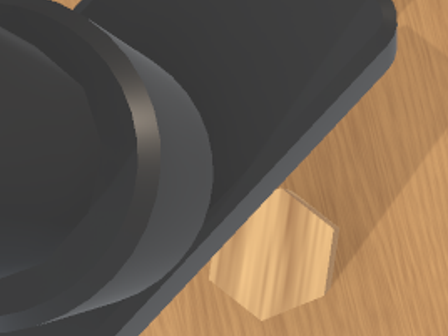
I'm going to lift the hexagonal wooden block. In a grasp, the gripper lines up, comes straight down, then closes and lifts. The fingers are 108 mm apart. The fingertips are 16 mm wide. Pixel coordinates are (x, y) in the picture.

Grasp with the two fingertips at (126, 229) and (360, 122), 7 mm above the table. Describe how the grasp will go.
The fingers miss it, and close on air.
